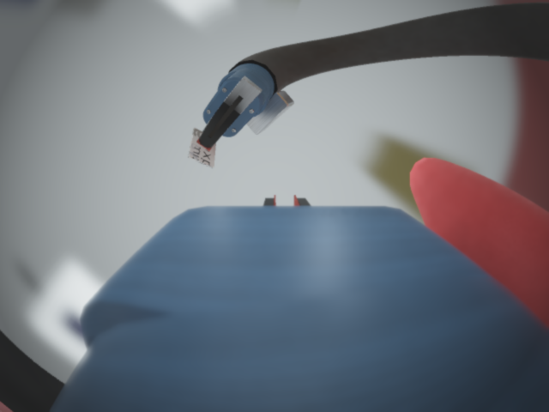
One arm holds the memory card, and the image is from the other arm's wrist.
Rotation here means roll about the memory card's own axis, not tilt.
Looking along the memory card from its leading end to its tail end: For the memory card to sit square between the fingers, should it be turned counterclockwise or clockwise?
counterclockwise
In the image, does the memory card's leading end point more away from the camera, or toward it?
toward
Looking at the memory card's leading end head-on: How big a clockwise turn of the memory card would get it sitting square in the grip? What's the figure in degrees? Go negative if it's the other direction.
-9
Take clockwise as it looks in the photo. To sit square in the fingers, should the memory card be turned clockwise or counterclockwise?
counterclockwise
